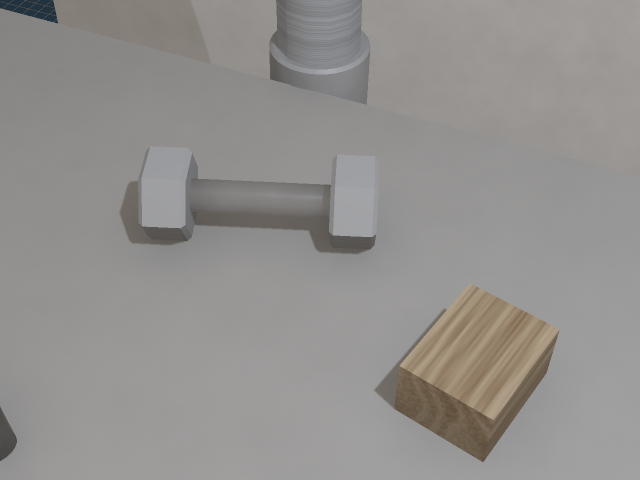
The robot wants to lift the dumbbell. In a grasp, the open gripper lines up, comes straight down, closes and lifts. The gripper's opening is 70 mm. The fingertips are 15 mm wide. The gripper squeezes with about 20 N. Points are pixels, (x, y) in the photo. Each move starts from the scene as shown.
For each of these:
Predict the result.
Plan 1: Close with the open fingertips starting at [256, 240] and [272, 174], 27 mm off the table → It's held firmly, and lifts cleanly.
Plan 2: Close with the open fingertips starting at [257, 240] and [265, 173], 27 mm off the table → It's held firmly, and lifts cleanly.
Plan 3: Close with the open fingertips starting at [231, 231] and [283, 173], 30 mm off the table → It slips out of the fingers as they lift.
